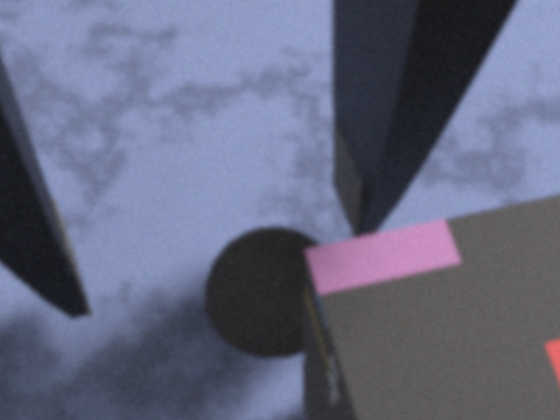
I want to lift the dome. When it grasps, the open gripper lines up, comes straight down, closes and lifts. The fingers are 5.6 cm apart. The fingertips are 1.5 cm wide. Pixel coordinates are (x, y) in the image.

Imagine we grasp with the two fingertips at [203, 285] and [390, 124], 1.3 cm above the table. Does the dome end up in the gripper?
No.
